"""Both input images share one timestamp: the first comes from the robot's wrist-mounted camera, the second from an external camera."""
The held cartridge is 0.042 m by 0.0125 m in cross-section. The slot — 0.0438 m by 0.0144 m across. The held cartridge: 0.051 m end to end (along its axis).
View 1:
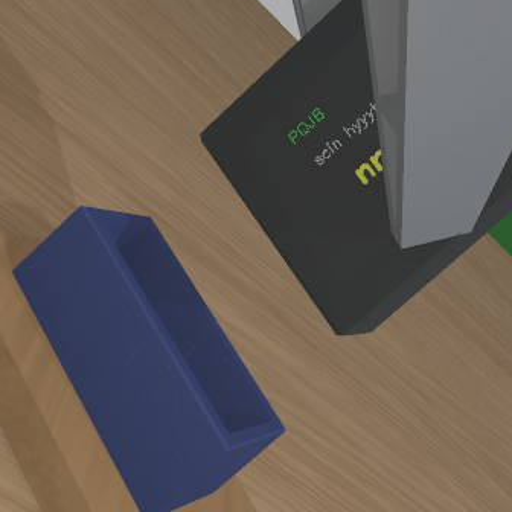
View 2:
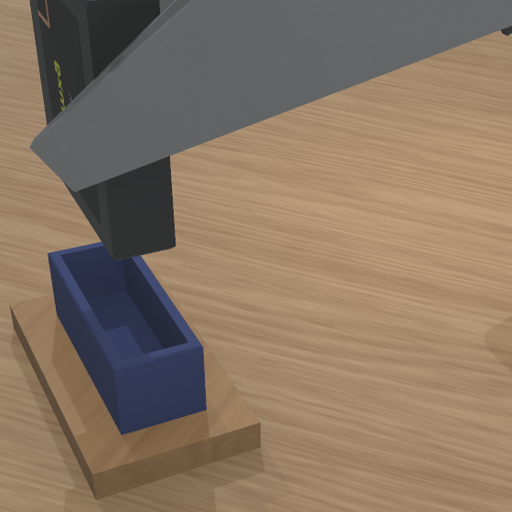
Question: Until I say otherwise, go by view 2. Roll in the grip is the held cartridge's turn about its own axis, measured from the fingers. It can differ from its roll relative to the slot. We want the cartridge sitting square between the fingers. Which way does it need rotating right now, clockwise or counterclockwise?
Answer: It needs rotating clockwise, by 30°.
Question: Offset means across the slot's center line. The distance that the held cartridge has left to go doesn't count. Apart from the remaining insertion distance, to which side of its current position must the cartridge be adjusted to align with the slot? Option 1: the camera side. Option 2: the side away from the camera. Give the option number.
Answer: 1
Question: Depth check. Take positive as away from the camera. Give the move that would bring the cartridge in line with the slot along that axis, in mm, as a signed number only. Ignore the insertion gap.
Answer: -0.7
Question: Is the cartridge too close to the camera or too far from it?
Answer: Too far
